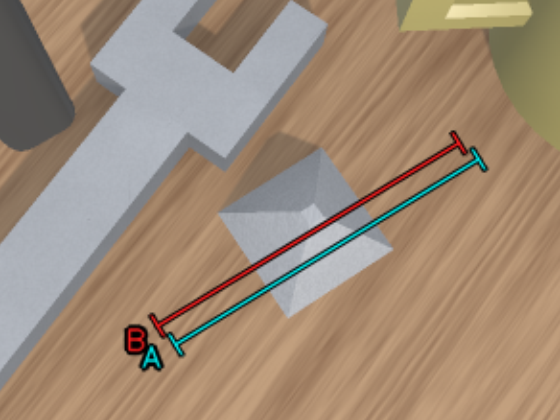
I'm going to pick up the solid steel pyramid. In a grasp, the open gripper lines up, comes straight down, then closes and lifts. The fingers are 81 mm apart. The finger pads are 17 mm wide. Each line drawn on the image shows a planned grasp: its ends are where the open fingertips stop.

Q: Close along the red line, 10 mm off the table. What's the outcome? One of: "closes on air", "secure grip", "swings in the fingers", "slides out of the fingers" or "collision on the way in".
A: slides out of the fingers
